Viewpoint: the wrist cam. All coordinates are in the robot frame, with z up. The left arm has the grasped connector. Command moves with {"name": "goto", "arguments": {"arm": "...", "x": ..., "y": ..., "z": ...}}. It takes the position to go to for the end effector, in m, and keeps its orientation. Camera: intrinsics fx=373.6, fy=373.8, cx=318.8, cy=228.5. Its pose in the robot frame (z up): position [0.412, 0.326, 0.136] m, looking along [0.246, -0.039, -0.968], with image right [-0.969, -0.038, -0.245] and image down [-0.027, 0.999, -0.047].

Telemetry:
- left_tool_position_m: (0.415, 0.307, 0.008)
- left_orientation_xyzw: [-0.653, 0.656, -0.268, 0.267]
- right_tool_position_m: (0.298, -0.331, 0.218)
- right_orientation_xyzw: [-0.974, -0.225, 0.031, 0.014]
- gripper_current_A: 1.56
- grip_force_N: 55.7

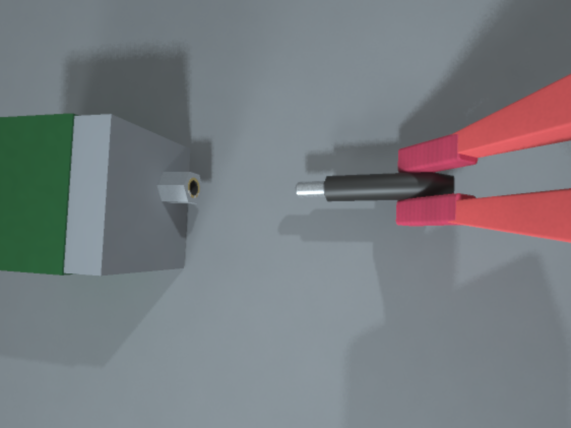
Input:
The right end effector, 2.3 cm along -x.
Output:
{"name": "goto", "arguments": {"arm": "right", "x": 0.275, "y": -0.331, "z": 0.218}}
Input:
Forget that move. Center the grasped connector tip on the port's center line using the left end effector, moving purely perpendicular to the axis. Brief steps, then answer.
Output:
Now at (0.415, 0.307, 0.008)
Move by (0.000, 0.000, 0.001)
x: 0.415 + 0.000 = 0.415
y: 0.307 + 0.000 = 0.307
z: 0.008 + 0.001 = 0.009
Final answer: {"name": "goto", "arguments": {"arm": "left", "x": 0.415, "y": 0.307, "z": 0.009}}
